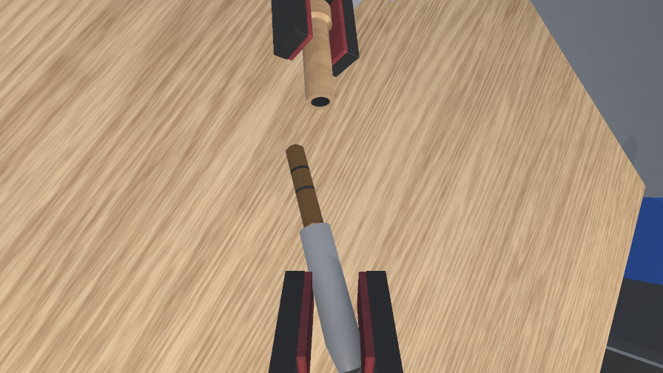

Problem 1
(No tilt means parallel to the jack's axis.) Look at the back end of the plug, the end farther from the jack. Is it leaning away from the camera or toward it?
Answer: Toward it

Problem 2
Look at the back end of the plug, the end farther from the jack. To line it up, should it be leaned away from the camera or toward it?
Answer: Away

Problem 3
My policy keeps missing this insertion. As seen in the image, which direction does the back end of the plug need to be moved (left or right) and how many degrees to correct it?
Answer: Left, 10 degrees

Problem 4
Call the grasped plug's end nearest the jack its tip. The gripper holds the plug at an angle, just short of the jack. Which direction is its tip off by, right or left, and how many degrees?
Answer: Left, 10 degrees

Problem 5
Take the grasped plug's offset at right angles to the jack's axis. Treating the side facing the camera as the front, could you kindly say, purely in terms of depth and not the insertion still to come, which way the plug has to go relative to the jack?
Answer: Toward the front

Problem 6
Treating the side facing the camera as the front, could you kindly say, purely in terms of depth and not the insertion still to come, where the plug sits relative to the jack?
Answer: Behind it

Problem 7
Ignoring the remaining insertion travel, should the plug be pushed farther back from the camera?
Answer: No.

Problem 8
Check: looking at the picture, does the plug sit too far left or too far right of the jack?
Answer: Too far left
